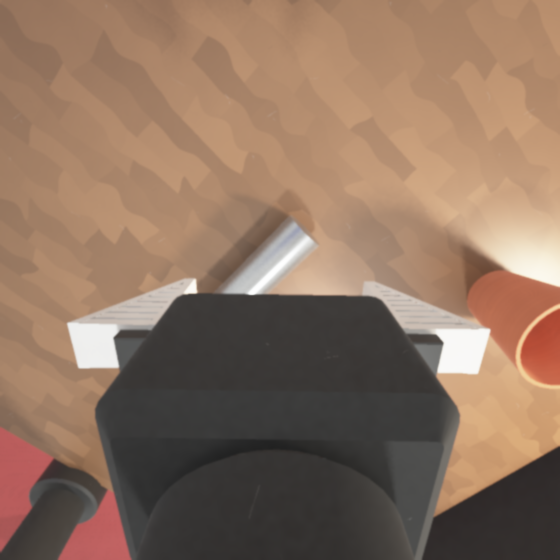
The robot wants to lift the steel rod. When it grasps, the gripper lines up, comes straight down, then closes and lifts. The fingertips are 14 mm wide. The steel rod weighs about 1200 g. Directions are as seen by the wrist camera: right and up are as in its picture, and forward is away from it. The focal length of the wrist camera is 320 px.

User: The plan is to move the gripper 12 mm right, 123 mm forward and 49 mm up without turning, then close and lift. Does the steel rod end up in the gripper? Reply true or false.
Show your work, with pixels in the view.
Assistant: Open fingertips: [249, 228] and [339, 229]
Their height above the table: 43 mm
Way in: clear.
Between the pads: nothing. They close 5 mm short of it.
Answer: false
